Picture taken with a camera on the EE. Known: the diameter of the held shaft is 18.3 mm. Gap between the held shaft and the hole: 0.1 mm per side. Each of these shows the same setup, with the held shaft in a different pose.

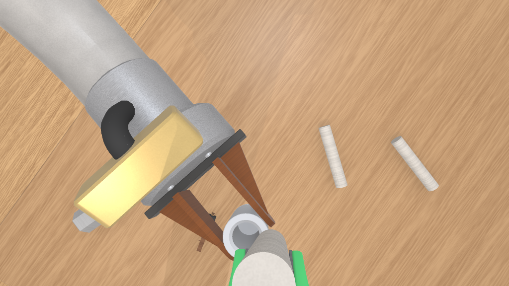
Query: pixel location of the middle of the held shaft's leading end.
[270, 245]
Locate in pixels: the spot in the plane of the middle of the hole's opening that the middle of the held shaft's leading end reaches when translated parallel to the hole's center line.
[270, 236]

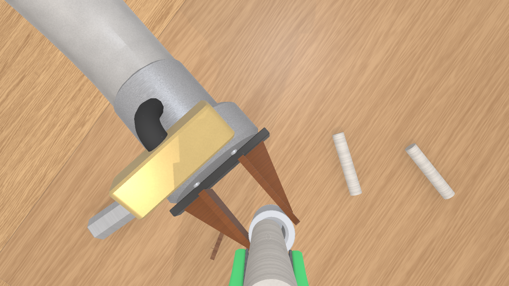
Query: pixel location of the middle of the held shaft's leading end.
[267, 234]
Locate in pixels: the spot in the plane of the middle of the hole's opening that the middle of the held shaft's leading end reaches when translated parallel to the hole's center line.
[267, 229]
